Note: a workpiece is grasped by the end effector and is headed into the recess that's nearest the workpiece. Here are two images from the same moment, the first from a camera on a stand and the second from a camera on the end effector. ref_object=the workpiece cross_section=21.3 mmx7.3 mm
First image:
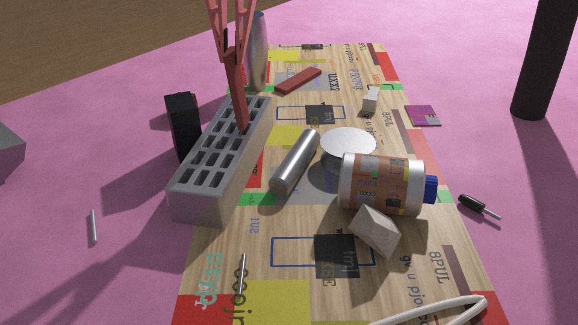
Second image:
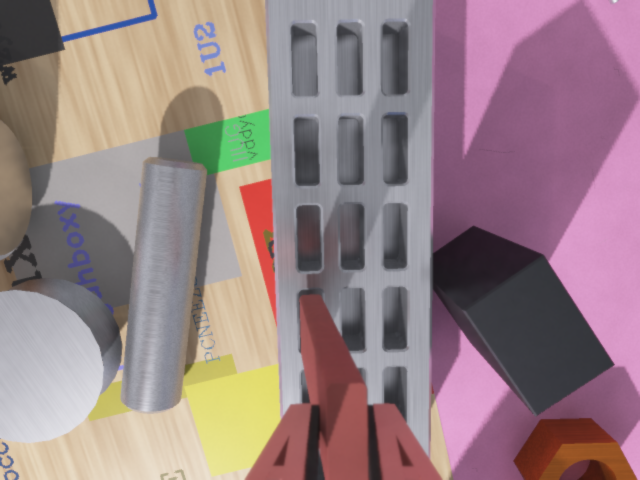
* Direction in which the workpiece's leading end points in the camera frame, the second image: [-0.09, -0.08, 0.99]
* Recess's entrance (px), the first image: x=244, y=128
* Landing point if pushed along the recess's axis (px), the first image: x=244, y=128
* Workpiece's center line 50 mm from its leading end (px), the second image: x=327, y=378
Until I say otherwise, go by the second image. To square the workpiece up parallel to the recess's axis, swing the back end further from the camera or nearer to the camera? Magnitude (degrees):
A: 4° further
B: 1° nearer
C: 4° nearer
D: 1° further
A
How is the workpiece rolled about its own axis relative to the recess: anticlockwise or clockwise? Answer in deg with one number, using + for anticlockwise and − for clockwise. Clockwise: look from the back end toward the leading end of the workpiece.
0
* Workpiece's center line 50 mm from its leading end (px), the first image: x=235, y=82
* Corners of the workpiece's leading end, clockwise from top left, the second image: x=299, y=295, x=321, y=294, x=323, y=357, x=301, y=359
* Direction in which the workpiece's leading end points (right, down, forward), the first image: [0.10, 0.77, 0.63]
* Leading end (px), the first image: x=244, y=124
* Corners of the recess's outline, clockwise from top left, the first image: x=243, y=122, x=251, y=123, x=245, y=134, x=237, y=134
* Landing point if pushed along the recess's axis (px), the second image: x=311, y=321
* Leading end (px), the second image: x=311, y=326
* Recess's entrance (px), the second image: x=311, y=321
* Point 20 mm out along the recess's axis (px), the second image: x=312, y=342
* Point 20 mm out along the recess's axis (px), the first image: x=242, y=112
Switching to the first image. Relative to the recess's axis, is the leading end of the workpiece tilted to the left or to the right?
Right
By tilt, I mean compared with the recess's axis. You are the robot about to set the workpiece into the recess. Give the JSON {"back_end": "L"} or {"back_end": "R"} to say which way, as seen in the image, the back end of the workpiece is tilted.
{"back_end": "L"}
